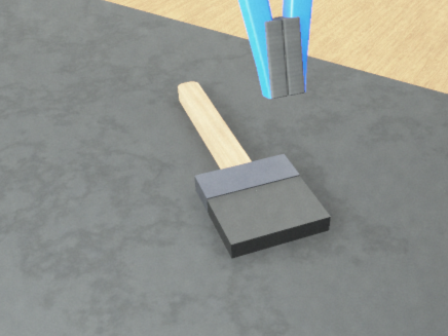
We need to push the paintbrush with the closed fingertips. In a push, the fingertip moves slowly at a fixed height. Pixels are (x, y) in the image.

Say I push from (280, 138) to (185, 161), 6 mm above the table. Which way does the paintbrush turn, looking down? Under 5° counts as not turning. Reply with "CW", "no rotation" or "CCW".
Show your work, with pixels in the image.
In the image, it goes mostly left.
The center of mass is at (240, 172).
The push's line passes above the center of mass.
Pushing left, above the center of mass, turns it counterclockwise.
Answer: CCW
